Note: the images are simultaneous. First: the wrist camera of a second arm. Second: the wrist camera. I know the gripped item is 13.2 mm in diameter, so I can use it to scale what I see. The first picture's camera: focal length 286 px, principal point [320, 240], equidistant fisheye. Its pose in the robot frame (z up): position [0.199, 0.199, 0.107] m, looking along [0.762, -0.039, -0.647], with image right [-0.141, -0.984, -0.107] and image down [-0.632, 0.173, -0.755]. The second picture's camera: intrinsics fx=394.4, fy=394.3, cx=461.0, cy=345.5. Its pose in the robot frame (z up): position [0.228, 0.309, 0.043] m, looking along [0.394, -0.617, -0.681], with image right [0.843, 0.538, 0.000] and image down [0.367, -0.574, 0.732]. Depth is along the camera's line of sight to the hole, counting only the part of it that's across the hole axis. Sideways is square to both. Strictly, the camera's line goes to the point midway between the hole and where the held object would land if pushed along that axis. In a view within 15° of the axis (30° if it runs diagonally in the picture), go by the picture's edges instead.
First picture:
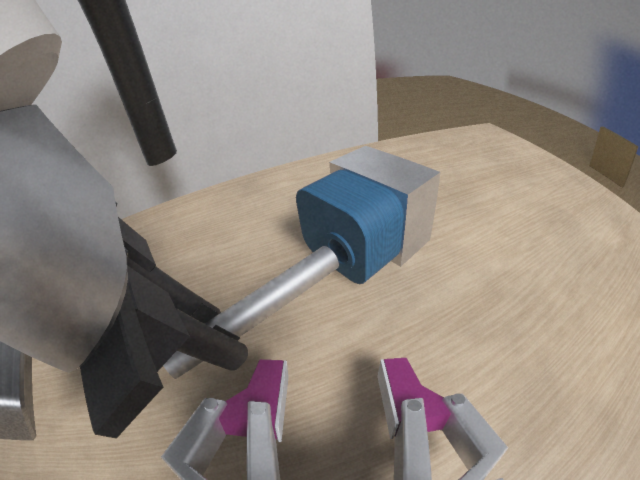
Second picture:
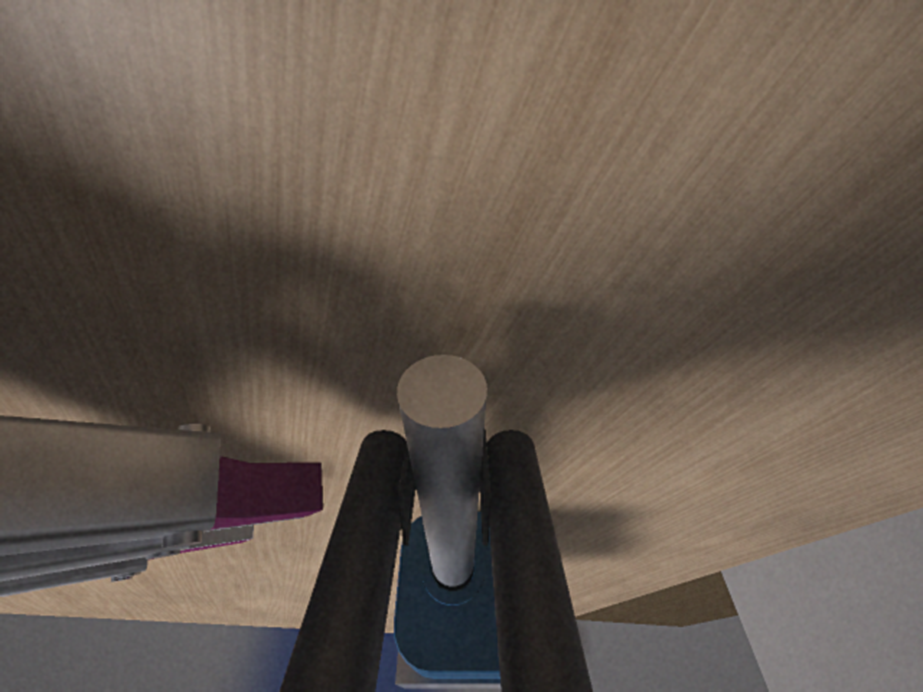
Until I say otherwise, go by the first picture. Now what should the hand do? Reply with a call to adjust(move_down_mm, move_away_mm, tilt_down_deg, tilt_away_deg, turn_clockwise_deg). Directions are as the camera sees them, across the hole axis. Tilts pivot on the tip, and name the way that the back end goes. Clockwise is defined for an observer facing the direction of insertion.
adjust(0.1, 0.0, 0, 0, 0)
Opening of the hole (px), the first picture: [337, 251]
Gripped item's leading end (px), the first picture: [329, 257]
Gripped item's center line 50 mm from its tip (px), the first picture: [244, 315]
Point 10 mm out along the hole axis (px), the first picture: [323, 262]
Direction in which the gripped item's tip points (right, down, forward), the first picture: [0.75, -0.48, 0.44]
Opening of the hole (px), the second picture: [453, 566]
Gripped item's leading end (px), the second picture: [452, 562]
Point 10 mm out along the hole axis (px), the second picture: [452, 558]
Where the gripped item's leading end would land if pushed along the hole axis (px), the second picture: [453, 567]
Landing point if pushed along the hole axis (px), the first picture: [337, 251]
